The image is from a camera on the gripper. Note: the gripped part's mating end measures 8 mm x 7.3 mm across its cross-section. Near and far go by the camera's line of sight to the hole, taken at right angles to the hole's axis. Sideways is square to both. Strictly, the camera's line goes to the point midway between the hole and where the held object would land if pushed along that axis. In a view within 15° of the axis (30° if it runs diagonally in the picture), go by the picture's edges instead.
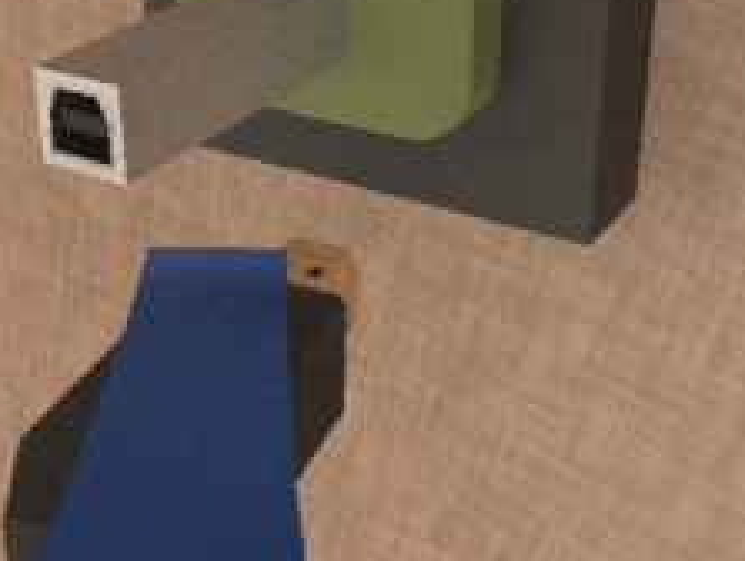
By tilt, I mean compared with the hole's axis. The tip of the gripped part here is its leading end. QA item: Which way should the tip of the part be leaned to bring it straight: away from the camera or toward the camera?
The tip should be leaned 8.1° toward the camera.

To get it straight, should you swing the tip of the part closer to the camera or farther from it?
closer

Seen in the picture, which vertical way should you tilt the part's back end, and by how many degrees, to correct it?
Up, 6.9°

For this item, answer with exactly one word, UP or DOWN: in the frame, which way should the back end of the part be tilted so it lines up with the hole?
UP

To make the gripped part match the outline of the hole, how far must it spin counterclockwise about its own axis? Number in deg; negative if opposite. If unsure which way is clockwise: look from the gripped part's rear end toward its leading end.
2.1

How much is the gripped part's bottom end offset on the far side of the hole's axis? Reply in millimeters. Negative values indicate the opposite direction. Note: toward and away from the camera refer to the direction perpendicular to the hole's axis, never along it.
-21

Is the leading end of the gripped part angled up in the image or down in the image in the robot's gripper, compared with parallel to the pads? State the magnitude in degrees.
down, 0.1°

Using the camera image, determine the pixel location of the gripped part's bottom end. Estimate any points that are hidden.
(320, 274)

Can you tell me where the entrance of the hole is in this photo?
(79, 125)

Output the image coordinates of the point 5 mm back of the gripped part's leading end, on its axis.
(300, 299)

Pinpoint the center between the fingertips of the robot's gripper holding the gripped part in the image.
(222, 361)

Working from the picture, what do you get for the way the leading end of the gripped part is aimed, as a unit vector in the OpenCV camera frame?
[0.41, -0.43, 0.80]

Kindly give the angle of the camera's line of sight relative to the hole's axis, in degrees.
48.4°

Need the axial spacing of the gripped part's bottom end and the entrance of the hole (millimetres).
2 mm

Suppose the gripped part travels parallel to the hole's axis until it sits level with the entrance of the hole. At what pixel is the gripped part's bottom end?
(332, 265)

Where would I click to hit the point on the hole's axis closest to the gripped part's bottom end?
(65, 132)
